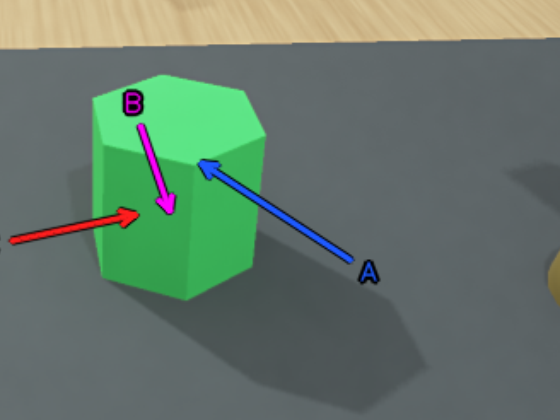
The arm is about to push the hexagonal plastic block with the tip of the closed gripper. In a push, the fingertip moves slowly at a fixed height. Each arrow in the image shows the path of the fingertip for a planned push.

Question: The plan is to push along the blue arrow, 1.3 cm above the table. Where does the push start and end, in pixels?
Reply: From (350, 259) to (202, 163)

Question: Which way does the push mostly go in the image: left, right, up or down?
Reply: left

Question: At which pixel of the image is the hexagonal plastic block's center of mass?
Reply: (173, 183)

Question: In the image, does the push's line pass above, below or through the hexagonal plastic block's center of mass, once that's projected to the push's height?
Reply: Above it

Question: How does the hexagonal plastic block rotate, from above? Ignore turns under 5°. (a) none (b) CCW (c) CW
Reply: b
